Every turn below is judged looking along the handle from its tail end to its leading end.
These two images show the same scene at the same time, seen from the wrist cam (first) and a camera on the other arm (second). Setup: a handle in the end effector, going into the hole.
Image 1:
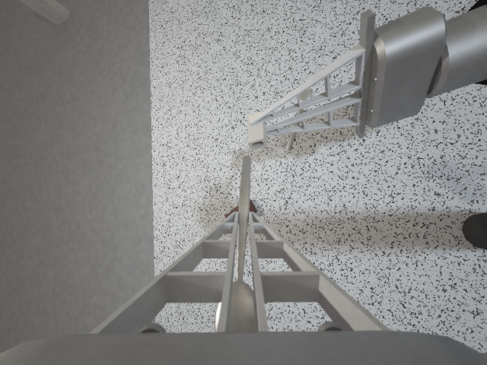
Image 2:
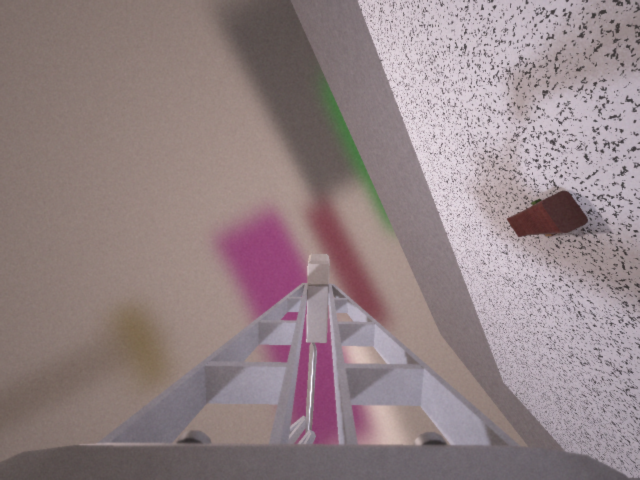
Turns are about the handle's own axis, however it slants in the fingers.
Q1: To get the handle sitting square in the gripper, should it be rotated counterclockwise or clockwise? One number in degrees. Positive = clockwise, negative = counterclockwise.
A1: +6
